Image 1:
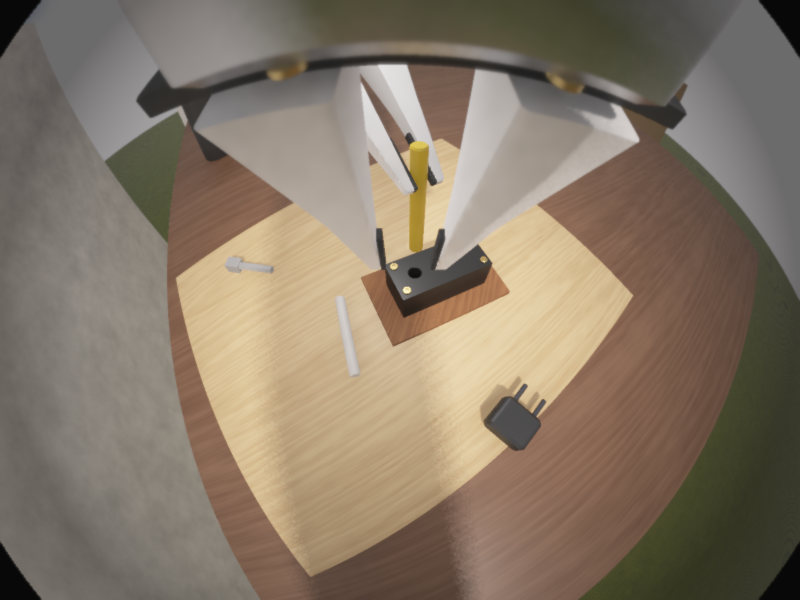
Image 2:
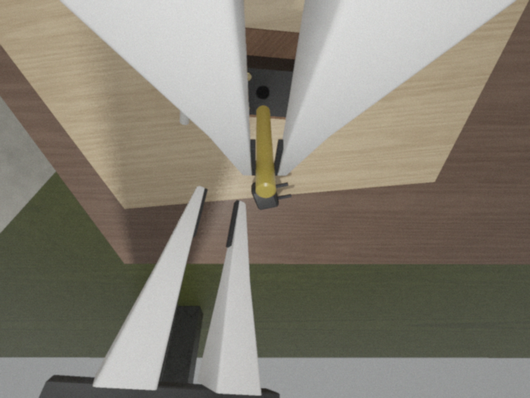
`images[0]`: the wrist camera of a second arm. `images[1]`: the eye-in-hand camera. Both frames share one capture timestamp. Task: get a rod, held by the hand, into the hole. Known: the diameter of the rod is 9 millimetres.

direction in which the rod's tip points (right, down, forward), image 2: [0.00, -0.72, 0.70]
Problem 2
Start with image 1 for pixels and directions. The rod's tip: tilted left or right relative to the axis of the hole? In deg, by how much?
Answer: 0°
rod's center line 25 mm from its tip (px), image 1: (416,221)
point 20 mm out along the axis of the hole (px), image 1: (415,255)
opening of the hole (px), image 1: (414,272)
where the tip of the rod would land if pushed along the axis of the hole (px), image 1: (414,272)
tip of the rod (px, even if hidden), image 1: (415,247)
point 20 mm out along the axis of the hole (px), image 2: (263,105)
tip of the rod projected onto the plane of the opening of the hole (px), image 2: (262,93)
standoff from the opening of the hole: 29.1 mm
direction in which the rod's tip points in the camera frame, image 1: [0.02, 0.48, 0.88]
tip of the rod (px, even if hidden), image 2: (263,111)
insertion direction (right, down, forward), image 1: [0.02, 0.48, 0.88]
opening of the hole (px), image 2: (262,93)
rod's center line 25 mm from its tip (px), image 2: (263,131)
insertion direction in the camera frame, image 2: [0.00, -0.72, 0.70]
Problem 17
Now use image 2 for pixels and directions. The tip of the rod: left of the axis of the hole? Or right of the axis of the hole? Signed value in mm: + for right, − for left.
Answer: -0.3
